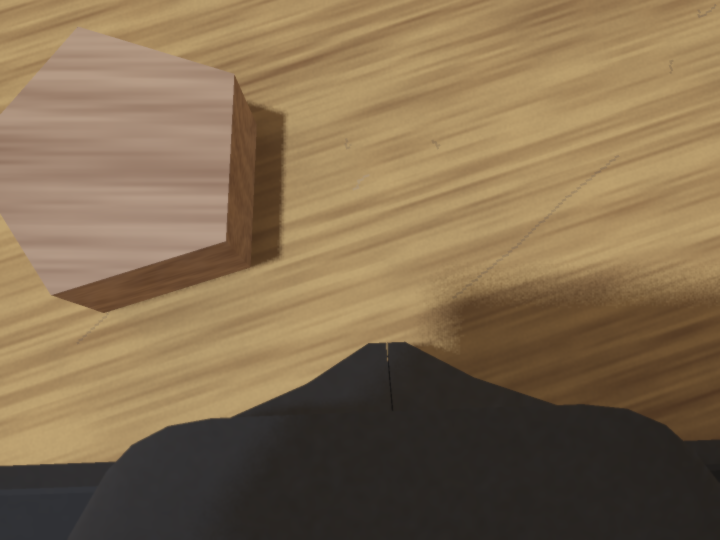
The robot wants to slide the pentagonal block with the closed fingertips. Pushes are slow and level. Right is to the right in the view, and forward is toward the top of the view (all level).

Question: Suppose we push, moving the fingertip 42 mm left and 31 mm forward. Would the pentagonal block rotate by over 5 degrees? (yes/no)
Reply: no

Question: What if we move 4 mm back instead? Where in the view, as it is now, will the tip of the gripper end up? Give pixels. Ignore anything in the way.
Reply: (387, 384)

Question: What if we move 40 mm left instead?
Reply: (184, 364)
